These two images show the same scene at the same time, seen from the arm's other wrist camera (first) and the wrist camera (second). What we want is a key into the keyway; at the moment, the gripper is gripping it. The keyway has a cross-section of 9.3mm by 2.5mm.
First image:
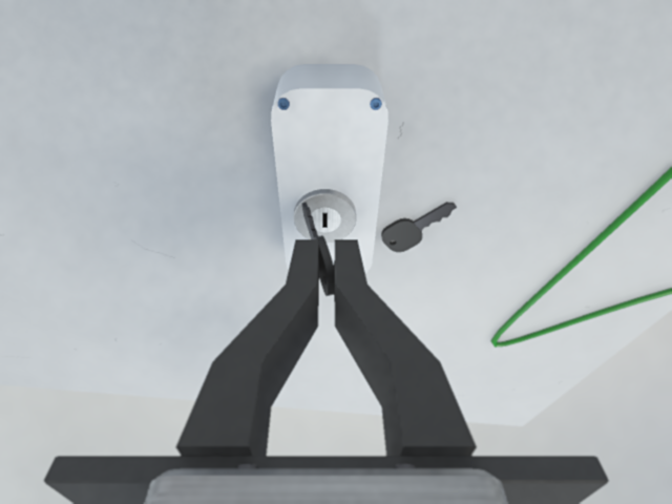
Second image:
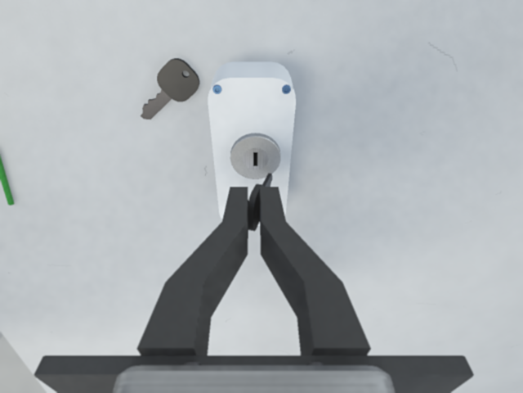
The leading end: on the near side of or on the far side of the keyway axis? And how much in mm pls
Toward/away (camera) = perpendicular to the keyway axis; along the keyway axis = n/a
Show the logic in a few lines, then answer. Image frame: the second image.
The second image: leading end at [270, 177], keyway at [255, 159]
The first image: leading end at [304, 204], keyway at [325, 220]
Let g be the gap along the axis, d the offset away from the second image's camera, and s the offset to the right in the second image
s ≈ 8.6 mm
In the second image it looks 11.0 mm out along the axis: 0.54 g + 0.84 d - 0.04 s = 11.0
In the first image it looks -6.9 mm out along the axis: 0.63 g - 0.78 d + 0.05 s = -6.9
Solving: g = 2.8 mm, d = 11.7 mm
Answer: 11.7 mm to the far side
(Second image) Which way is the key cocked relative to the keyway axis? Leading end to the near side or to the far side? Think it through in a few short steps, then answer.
Leading end at [270, 177]
30 mm back along its center line: [258, 202]
If it were straight, that would be at [273, 211]
The difference has a component of 7.6 px to the near side
At about 1.44 px/mm, that's 7.6 / 1.44 = 5.3 mm
Its back end leans asin(5.3 / 30) = 10° that way, so its leading end points to the far side
Answer: far side
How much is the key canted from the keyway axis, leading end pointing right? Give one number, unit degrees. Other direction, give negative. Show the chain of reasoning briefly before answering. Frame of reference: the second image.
Leading end at [270, 177]
30 mm back along its center line: [258, 202]
If it were straight, that would be at [273, 211]
The difference has a component of 14.7 px left
At about 1.93 px/mm, that's 14.7 / 1.93 = 7.6 mm
Its back end leans asin(7.6 / 30) = 15° that way, so its leading end points right
Answer: 15
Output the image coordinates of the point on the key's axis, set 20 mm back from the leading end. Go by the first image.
[315, 238]
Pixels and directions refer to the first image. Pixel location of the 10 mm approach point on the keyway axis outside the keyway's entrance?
[324, 234]
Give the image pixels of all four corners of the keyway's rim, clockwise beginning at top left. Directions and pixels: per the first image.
[322, 212], [327, 212], [327, 227], [322, 227]
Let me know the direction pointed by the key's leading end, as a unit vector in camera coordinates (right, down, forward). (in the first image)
[-0.26, -0.78, 0.57]
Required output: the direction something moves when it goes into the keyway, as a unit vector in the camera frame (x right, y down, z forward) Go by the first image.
[0.00, -0.70, 0.72]
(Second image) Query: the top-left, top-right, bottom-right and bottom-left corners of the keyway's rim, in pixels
[253, 152], [257, 152], [257, 165], [253, 165]
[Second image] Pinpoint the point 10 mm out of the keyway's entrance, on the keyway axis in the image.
[255, 169]
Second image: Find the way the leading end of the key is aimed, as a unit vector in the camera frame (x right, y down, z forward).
[0.26, -0.49, 0.83]
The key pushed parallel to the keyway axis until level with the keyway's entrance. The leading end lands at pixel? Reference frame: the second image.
[270, 175]
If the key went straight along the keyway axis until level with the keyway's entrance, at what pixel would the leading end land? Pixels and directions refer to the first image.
[304, 200]
